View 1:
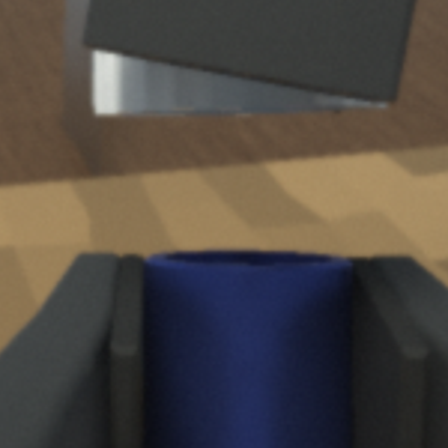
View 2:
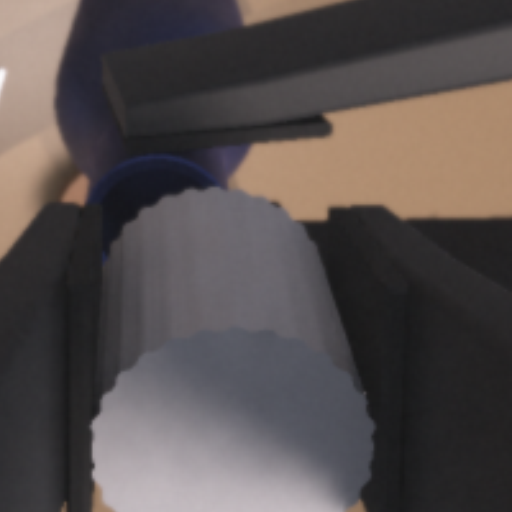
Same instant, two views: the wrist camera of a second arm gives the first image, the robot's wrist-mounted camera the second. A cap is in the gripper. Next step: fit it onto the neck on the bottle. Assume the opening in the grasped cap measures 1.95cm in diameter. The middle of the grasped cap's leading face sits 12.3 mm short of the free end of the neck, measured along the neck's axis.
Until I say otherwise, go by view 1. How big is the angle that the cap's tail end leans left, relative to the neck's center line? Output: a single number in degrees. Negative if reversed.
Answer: 2

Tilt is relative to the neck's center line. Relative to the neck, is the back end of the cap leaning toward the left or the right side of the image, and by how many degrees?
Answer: Toward the left side, 2 degrees

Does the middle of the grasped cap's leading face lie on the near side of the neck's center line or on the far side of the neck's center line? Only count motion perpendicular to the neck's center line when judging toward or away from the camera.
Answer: near side

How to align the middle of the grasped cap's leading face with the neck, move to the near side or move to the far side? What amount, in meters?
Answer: 0.006 m to the far side

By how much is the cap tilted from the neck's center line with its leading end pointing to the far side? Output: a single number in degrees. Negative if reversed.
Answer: 1

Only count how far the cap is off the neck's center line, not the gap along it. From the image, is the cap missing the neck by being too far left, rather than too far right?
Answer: Yes

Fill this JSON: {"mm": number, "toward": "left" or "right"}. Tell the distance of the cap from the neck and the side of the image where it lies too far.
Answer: {"mm": 1, "toward": "left"}
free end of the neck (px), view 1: [247, 257]
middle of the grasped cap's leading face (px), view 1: [239, 111]
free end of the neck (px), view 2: [157, 226]
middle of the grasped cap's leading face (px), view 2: [212, 288]
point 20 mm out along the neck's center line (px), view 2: [157, 319]
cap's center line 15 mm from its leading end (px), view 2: [223, 377]
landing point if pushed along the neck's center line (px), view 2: [206, 234]
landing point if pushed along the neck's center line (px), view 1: [239, 263]

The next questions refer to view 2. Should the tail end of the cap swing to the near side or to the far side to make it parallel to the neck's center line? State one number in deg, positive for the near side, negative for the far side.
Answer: 2

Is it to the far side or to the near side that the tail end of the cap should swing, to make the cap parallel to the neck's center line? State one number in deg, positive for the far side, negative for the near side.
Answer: -2
